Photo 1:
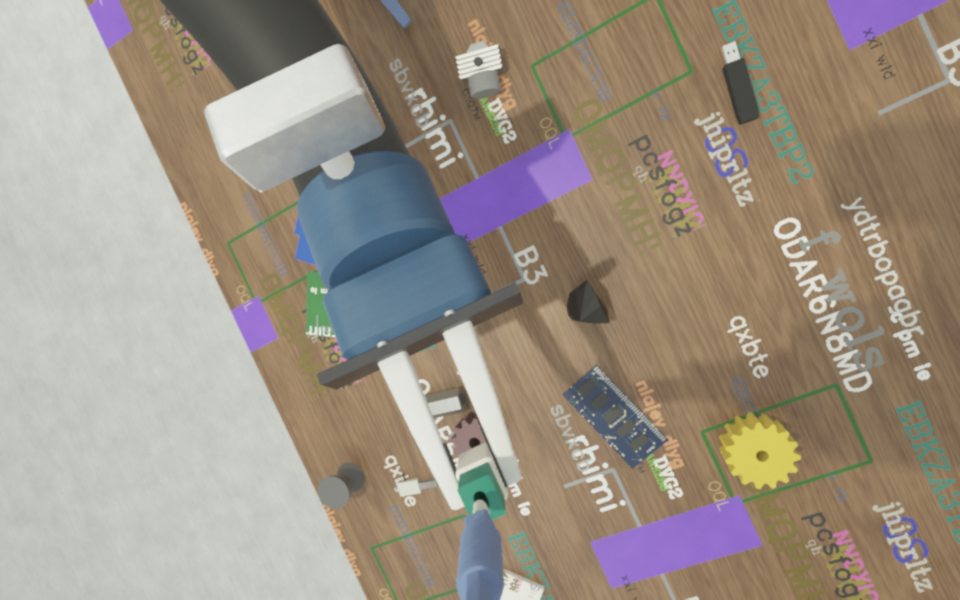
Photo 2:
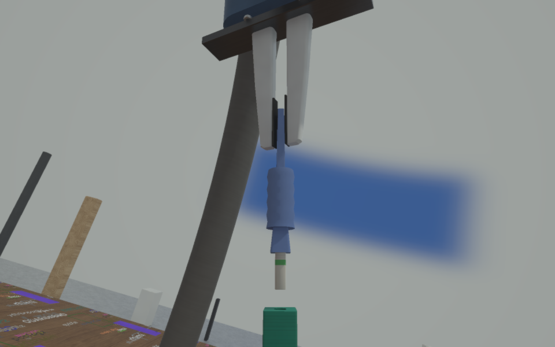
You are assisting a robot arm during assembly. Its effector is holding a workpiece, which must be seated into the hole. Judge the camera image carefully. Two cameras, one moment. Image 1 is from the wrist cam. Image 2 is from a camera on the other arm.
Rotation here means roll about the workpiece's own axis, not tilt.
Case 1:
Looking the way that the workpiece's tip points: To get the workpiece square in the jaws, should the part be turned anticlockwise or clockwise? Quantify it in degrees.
Clockwise, 26°
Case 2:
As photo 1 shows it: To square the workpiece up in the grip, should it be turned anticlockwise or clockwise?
Clockwise
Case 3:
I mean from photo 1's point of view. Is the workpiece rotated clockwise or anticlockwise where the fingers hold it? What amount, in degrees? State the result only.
Anticlockwise, 26°
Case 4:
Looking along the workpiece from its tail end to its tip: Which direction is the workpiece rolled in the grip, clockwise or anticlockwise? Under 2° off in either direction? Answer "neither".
Anticlockwise
